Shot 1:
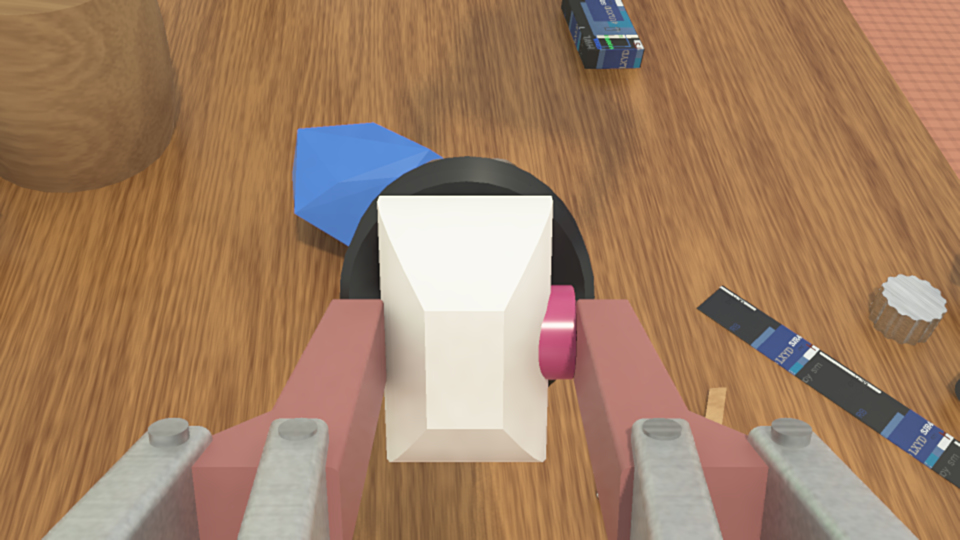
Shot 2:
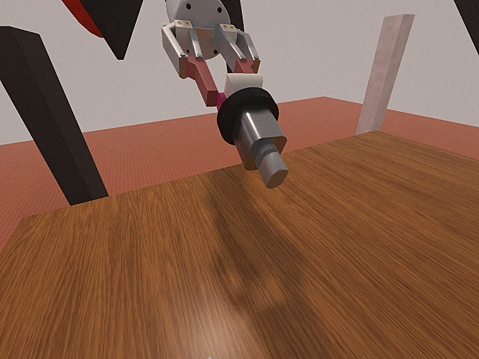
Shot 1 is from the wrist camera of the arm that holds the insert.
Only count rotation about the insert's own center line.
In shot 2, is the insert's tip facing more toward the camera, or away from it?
toward
